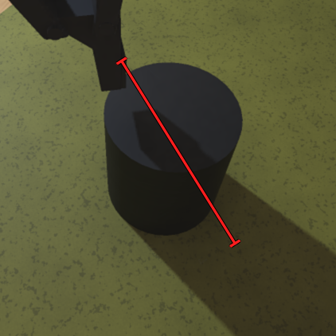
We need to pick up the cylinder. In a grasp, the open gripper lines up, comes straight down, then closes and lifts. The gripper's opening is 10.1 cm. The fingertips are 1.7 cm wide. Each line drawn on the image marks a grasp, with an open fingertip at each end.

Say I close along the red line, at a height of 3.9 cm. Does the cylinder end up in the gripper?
Yes
